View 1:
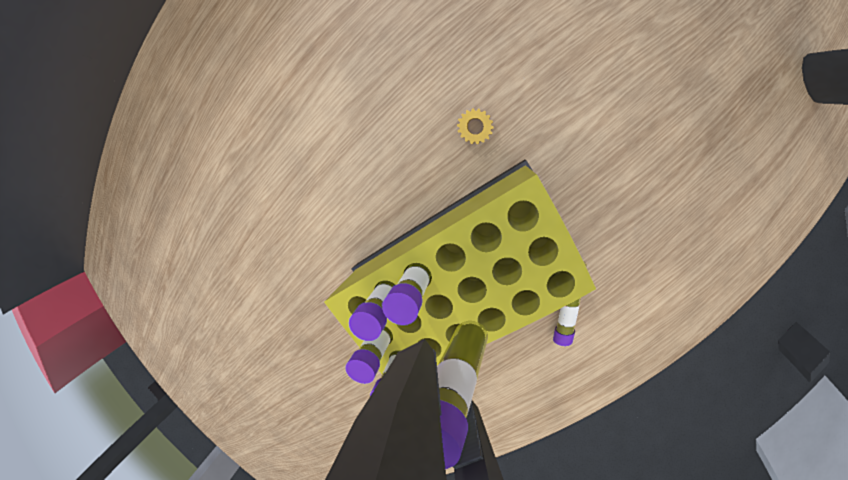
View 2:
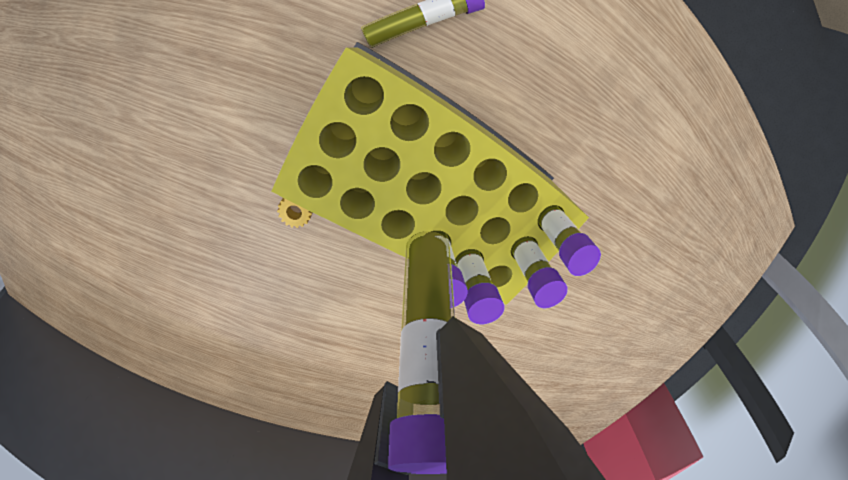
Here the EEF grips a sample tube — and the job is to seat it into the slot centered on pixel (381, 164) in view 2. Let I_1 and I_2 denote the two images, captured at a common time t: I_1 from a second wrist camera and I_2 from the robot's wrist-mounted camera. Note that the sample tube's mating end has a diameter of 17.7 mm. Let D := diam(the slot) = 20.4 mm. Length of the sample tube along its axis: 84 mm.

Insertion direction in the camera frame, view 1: [0.20, -0.30, 0.93]
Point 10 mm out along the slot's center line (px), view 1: [507, 277]
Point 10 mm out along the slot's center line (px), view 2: [381, 171]

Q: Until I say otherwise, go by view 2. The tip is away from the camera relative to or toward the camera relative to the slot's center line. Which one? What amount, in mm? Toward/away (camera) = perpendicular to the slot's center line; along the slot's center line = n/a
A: Away, 14.5 mm

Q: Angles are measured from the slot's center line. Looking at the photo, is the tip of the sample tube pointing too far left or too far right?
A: It's pointing too far right.

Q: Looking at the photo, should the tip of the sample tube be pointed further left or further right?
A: It should be pointed further left.
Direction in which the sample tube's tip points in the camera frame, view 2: [0.00, -0.66, 0.75]
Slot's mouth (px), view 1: [507, 271]
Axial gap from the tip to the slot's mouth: 60.5 mm
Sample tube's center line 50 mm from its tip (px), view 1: [450, 388]
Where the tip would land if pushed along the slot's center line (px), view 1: [477, 285]
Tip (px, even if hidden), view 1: [471, 335]

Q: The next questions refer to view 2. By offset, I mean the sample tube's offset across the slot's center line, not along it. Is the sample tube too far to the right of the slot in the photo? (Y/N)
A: Y

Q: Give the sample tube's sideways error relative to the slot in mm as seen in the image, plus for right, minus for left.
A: +17.7 mm
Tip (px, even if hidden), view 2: [427, 246]
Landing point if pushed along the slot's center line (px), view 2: [416, 185]
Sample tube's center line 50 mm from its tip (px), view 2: [428, 357]

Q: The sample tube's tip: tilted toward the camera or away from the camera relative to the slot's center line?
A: Toward

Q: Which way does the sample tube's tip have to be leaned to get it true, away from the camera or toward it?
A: Away
